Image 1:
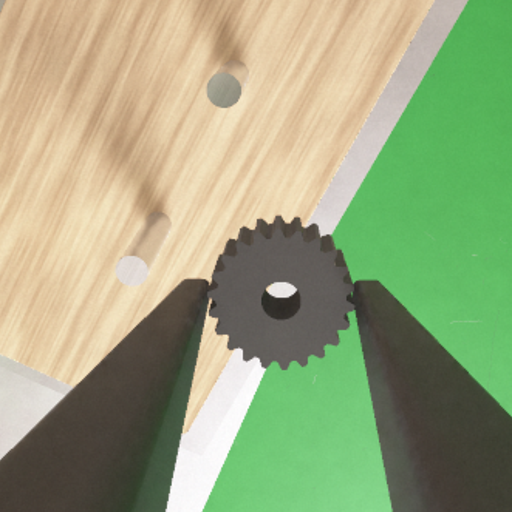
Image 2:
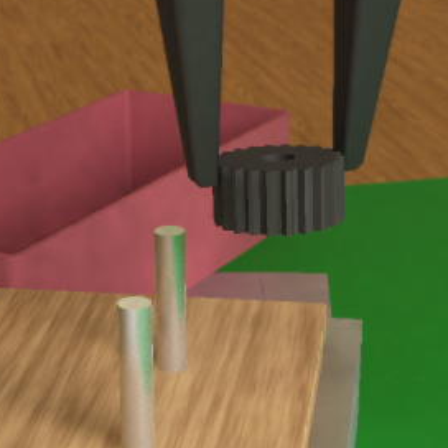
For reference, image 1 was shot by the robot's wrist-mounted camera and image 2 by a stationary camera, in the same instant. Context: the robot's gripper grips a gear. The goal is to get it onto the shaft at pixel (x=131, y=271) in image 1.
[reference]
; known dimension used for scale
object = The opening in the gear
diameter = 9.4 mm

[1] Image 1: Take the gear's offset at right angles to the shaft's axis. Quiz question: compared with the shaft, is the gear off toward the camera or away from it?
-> Toward it
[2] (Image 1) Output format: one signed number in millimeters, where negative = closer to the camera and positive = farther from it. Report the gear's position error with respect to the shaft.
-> -15.8
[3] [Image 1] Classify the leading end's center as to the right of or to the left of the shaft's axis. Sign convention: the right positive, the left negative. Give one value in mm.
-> 39.0
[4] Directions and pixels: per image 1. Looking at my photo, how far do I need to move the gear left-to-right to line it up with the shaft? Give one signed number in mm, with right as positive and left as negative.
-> -39.0 mm
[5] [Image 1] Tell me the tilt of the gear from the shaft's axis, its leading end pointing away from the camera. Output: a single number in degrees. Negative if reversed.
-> 4.9
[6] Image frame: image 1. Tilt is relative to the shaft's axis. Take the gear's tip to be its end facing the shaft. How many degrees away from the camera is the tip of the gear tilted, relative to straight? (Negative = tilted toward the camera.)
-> 4.9°
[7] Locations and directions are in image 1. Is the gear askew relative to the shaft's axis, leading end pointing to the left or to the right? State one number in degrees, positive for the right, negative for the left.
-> 1.5
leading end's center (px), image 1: (281, 280)
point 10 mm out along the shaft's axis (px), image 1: (124, 284)
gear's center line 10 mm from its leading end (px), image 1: (281, 292)
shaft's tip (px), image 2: (134, 303)
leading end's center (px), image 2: (278, 219)
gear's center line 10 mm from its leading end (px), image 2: (278, 182)
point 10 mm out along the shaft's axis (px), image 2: (133, 267)
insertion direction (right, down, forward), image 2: [0.01, 0.90, 0.44]
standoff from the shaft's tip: 16.4 mm
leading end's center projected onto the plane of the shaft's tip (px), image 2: (277, 277)
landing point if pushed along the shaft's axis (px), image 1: (281, 258)
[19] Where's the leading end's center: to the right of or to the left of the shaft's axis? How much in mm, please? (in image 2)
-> 38.1 mm right
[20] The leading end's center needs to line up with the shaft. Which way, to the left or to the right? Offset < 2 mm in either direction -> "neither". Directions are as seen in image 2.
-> left
